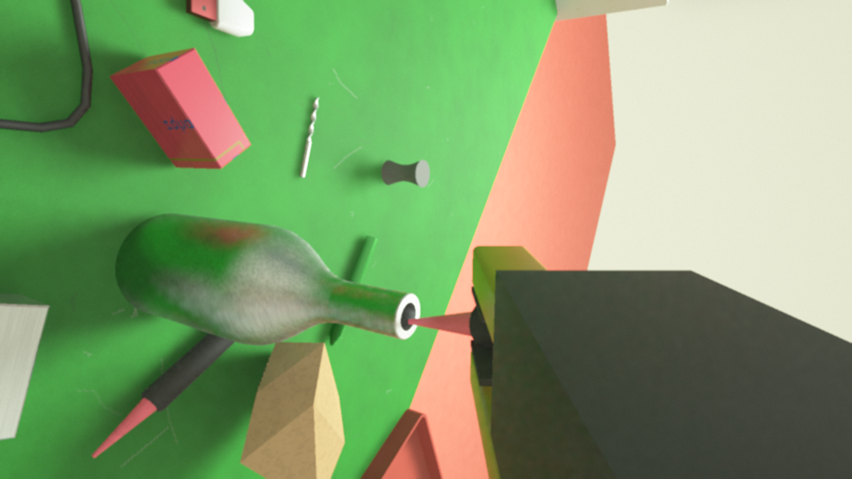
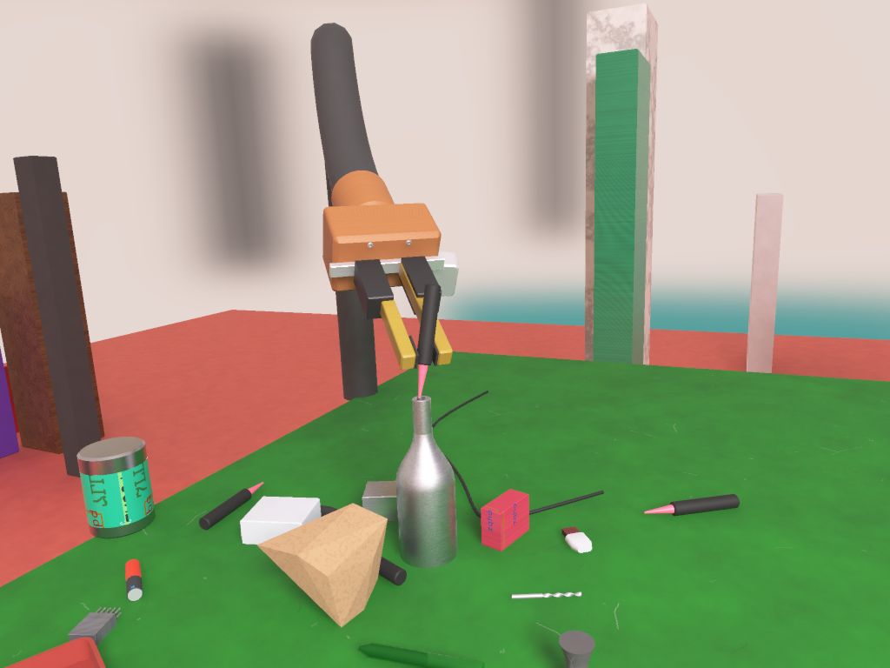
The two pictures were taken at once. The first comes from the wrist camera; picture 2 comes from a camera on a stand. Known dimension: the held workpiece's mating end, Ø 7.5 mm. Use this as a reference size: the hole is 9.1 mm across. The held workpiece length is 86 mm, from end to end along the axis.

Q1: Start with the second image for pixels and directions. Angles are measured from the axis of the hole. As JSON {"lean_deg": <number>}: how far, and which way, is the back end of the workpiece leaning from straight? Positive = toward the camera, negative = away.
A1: {"lean_deg": -11}

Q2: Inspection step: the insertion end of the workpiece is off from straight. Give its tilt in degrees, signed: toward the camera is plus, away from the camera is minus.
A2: 11°

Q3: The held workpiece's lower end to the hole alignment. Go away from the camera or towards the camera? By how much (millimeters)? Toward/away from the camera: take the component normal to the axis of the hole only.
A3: away, 0.7 mm

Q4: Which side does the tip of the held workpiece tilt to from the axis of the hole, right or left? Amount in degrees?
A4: left, 10 degrees

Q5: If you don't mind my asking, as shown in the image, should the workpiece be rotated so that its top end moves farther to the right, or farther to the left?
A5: Its top end should move 10° farther to the left.

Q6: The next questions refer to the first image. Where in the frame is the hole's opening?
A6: (408, 316)

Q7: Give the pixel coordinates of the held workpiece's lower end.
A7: (409, 321)

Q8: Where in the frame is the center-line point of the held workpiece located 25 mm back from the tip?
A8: (477, 324)

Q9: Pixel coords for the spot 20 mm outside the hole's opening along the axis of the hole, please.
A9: (467, 329)

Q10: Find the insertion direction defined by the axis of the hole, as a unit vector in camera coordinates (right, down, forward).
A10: [-0.86, -0.10, 0.50]

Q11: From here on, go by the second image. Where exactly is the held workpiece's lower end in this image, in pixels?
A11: (419, 398)

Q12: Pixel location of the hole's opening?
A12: (421, 398)

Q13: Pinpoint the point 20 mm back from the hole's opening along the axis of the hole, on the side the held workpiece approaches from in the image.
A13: (420, 372)

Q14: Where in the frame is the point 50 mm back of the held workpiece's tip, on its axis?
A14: (427, 332)

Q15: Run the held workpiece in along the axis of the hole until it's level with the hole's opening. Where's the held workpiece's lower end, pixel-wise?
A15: (419, 398)

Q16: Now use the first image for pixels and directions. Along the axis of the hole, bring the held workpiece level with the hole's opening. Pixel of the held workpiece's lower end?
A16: (408, 321)
